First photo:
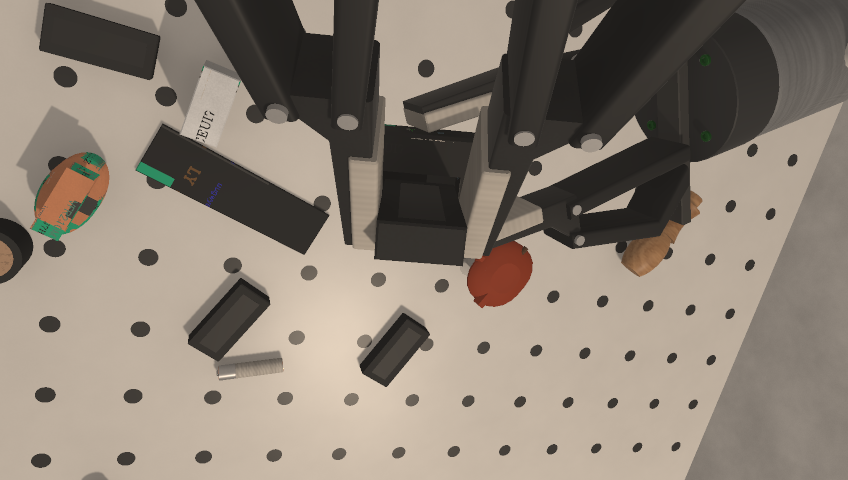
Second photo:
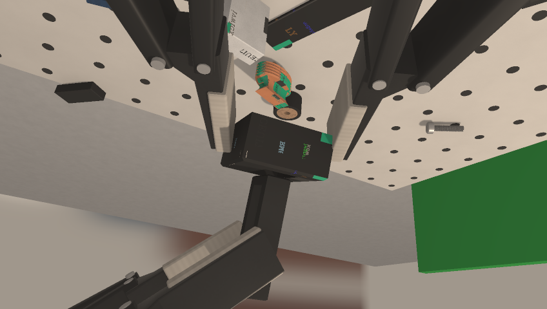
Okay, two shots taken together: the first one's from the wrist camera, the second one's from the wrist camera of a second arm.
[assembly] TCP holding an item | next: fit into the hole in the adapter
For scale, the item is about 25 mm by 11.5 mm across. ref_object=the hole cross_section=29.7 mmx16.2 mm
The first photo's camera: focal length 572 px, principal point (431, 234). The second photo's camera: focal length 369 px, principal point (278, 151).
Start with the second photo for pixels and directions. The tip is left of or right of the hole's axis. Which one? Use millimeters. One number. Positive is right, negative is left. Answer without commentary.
0.0

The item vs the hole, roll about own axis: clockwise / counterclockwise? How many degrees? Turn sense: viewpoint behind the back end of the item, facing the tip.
0°

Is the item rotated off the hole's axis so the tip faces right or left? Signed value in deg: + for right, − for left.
0
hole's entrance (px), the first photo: (418, 195)
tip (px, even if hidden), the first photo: (418, 196)
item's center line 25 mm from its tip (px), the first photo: (419, 215)
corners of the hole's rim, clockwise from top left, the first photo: (379, 170), (460, 177), (455, 219), (376, 213)
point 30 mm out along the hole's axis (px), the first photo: (419, 218)
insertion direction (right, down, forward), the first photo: [-0.03, -0.30, 0.95]
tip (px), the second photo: (270, 177)
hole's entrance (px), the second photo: (271, 174)
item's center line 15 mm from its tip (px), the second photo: (264, 207)
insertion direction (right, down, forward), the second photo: [0.20, -0.97, 0.17]
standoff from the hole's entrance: 1.6 mm
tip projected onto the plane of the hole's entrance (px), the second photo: (271, 174)
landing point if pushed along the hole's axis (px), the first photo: (418, 195)

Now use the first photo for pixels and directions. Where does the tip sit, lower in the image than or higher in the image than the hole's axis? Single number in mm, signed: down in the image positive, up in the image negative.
0.0

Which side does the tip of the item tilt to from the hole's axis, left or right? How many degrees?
0°
